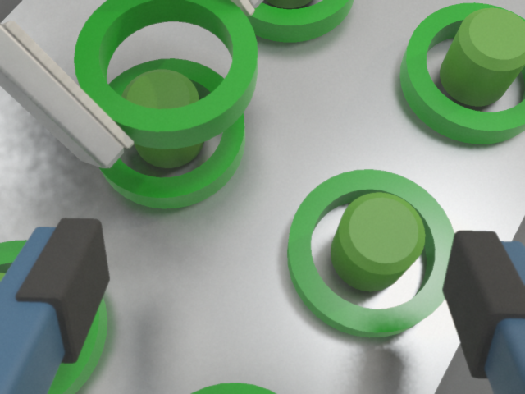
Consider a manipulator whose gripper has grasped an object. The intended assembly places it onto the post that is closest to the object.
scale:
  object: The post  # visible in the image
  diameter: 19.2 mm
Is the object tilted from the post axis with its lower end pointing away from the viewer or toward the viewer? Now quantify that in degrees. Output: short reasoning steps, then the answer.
If it were straight, the object would be seen about 34° from end-on
It's seen about 36° from end-on
Its back end leans 36 - 34 = 2° away from the viewer, so its lower end points toward the viewer
Final answer: toward, 2 degrees
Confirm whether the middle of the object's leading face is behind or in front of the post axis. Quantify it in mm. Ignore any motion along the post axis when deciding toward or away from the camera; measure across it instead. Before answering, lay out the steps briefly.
Lower end at [170, 72], post at [158, 98]
Gap along the axis ≈ 4.2 mm
Pushed straight on, it lands at [173, 82]
Its miss has a component of 12.2 px away from the viewer
Scale that way ≈ 3.59 px/mm
Offset = 12.2 / 3.59 = 3.4 mm
Final answer: behind, 3.4 mm
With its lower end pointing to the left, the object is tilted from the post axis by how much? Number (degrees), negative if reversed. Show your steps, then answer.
Lower end at [170, 72]
10 mm back along its center line: [165, 46]
If it were straight, that would be at [164, 47]
The difference has a component of 1.2 px to the right
At about 4.57 px/mm, that's 1.2 / 4.57 = 0.3 mm
Its back end leans asin(0.3 / 10) = 2° that way, so its lower end points to the left
Final answer: 2
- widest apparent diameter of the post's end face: 64 px
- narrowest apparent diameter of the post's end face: 54 px
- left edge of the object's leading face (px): [84, 93]
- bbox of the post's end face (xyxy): [126, 71, 189, 126]
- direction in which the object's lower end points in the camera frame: [-0.02, 0.39, 0.92]
